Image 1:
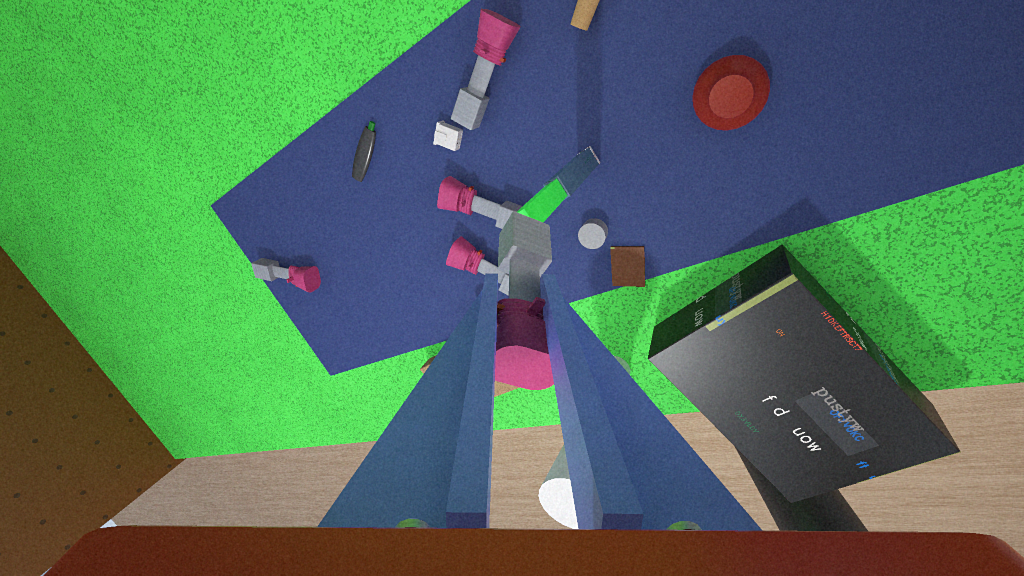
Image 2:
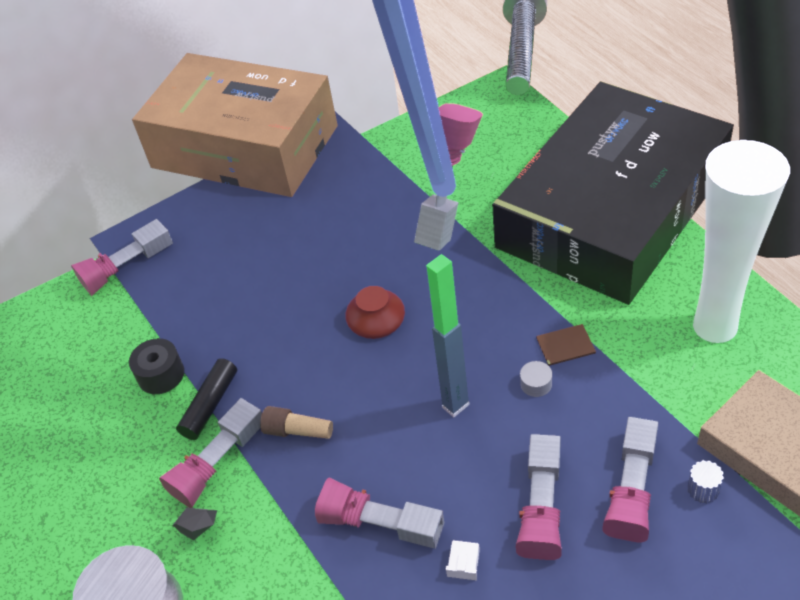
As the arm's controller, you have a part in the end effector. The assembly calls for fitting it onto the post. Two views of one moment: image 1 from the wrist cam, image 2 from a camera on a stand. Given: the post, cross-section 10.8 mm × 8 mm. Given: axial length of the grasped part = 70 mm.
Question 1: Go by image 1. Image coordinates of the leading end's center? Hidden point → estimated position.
(524, 230)

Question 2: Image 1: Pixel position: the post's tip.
(523, 223)

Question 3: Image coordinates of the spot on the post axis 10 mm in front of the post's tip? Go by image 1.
(516, 230)

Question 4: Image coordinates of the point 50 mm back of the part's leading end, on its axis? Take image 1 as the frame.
(525, 320)

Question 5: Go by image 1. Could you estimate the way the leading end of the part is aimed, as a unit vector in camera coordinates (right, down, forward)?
[0.02, -0.72, 0.70]

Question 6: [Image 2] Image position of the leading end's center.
(432, 241)

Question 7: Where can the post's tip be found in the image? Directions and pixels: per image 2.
(439, 263)

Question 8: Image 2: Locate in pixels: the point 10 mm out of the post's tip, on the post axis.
(437, 250)

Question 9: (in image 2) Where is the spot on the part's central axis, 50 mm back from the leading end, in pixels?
(450, 151)

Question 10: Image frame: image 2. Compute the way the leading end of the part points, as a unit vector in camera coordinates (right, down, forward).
[-0.17, 0.87, 0.47]

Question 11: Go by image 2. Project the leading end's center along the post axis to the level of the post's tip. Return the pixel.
(434, 257)

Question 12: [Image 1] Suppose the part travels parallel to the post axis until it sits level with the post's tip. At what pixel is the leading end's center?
(533, 220)

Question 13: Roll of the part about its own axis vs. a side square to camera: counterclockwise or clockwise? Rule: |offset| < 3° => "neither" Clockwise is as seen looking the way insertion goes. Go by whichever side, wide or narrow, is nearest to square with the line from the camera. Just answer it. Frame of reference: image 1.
clockwise

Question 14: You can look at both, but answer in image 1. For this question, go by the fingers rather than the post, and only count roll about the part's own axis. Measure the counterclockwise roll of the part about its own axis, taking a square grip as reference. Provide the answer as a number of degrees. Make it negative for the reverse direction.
-24

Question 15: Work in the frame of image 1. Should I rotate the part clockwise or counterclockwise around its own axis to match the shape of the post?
clockwise

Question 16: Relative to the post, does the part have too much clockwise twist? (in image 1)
No.

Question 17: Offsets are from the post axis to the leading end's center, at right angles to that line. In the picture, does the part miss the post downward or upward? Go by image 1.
It misses upward in the picture.

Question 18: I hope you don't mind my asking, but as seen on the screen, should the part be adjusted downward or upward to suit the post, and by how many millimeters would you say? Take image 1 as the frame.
Downward, 2.0 mm

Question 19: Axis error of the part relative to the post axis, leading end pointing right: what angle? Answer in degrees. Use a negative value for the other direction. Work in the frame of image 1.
-19

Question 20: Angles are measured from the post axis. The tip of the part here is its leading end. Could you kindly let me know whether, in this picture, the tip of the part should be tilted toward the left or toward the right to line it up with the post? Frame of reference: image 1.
The tip should be tilted toward the right.

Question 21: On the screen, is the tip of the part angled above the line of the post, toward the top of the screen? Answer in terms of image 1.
Yes
